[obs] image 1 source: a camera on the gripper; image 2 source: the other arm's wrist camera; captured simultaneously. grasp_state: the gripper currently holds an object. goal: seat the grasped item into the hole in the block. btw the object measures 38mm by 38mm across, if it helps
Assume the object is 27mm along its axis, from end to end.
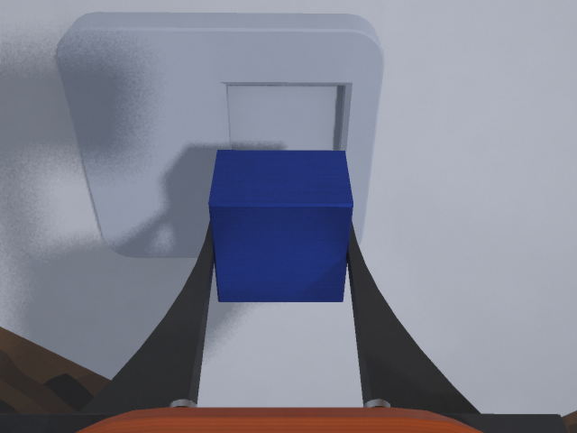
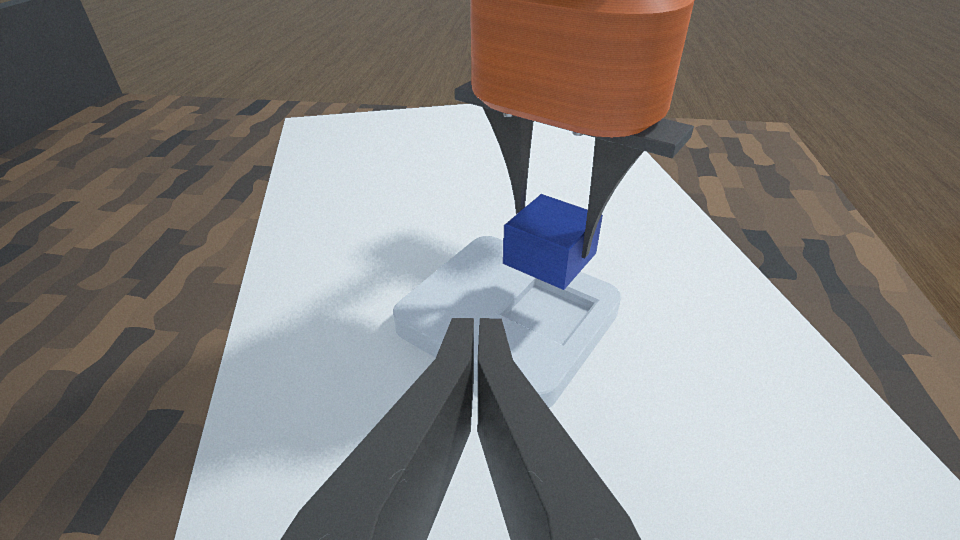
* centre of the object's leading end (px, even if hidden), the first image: (281, 199)
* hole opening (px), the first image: (285, 139)
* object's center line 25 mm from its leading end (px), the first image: (280, 253)
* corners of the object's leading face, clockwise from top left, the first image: (219, 150), (342, 151), (334, 242), (226, 242)
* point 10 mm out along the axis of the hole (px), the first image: (285, 154)
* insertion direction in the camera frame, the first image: [0.00, -0.63, 0.78]
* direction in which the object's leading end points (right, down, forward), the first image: [0.00, -0.63, 0.78]
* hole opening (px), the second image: (548, 306)
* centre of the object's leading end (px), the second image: (549, 259)
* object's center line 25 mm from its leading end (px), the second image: (553, 222)
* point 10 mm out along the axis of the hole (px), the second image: (549, 293)
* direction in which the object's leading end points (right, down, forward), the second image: [0.01, 0.77, 0.63]
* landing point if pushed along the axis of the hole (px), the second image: (545, 305)
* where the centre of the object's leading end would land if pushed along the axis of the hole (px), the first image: (281, 141)

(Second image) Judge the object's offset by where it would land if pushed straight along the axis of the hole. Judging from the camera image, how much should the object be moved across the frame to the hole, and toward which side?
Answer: 1.7 mm toward the right

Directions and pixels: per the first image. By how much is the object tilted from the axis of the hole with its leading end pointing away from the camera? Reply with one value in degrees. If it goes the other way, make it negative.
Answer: 0
